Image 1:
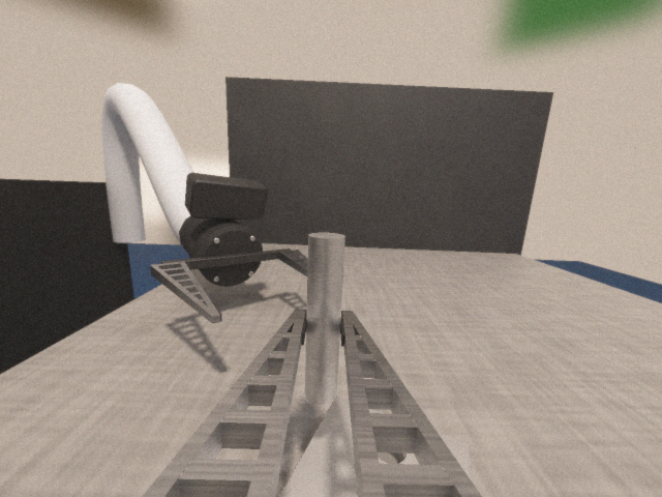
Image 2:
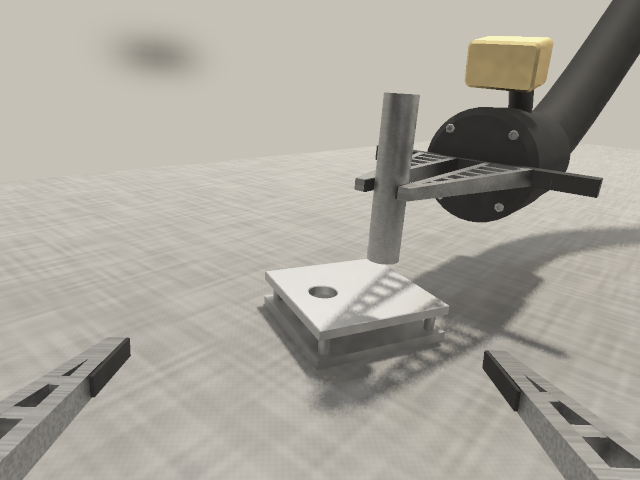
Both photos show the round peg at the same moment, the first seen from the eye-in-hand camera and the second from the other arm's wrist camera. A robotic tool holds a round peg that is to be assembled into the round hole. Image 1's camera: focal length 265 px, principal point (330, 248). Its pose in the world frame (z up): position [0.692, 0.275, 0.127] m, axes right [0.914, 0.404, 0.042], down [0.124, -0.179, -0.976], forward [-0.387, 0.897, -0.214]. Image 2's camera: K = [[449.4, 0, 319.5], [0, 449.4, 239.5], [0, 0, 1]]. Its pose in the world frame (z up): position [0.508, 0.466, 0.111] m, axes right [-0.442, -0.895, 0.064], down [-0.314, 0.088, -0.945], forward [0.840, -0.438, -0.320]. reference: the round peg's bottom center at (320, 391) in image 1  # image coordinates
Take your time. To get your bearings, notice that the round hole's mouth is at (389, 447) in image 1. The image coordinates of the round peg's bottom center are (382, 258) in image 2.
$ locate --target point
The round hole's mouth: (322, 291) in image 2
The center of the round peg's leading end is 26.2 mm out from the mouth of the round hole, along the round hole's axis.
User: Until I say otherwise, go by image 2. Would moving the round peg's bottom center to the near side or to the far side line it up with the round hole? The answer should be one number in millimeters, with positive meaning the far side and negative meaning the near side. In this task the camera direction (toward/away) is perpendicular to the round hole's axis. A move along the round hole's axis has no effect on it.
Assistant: 17.8
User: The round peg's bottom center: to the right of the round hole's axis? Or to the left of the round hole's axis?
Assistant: Right
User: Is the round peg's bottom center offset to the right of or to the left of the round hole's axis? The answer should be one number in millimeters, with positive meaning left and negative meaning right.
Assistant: -25.1
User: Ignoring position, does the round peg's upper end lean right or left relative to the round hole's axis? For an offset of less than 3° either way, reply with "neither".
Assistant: neither
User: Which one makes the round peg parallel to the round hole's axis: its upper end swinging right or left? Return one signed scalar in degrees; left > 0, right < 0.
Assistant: 0
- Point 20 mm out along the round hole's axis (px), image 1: (393, 408)
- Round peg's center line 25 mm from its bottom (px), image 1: (323, 337)
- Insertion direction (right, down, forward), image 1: [-0.04, 0.98, 0.21]
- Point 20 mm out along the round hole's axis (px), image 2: (325, 252)
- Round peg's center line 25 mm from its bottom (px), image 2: (389, 200)
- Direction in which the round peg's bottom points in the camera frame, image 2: [-0.06, 0.95, 0.32]
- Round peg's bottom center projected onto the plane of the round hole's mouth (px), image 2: (376, 314)
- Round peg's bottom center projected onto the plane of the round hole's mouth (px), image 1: (318, 443)
